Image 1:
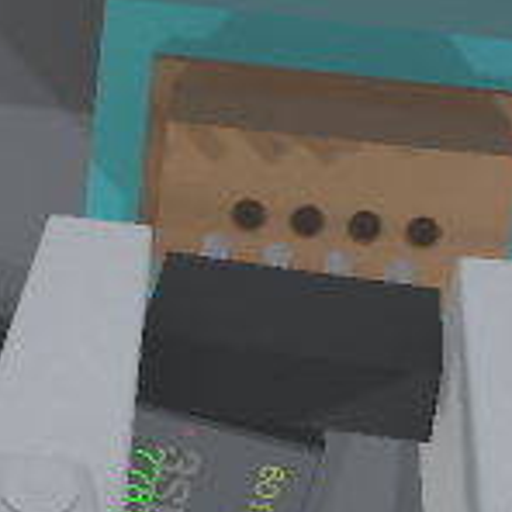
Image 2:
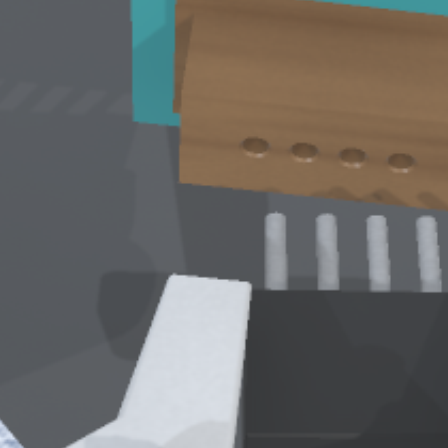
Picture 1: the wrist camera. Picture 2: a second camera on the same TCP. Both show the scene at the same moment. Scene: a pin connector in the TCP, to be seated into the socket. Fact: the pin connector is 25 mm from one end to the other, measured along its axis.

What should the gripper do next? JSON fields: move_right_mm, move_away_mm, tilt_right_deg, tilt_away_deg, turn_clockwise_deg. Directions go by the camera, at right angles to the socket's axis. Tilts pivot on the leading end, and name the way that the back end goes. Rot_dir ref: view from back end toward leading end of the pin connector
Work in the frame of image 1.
{"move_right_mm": 2.8, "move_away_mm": 0.6, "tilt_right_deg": 5, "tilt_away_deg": 2, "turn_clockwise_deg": 0}

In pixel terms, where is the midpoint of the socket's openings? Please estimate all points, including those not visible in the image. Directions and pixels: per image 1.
[336, 224]

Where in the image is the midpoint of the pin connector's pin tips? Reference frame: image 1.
[307, 257]

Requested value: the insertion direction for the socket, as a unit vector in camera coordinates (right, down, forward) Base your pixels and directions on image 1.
[-0.05, -0.25, 0.97]

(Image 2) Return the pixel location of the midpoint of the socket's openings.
[328, 155]

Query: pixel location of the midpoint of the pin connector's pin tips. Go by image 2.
[351, 219]

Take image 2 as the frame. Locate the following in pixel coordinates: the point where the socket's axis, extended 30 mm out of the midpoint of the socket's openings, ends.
[307, 422]

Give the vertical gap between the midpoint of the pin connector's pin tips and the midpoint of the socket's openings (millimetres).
7.7

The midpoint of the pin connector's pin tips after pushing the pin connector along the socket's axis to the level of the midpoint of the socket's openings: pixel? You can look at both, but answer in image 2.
[355, 158]

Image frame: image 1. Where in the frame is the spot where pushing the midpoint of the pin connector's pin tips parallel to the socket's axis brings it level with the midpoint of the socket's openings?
[303, 221]

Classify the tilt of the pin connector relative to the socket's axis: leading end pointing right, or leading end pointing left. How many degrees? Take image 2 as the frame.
5.5° left

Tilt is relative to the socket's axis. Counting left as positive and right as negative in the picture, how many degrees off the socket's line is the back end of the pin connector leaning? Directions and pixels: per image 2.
-5.5°
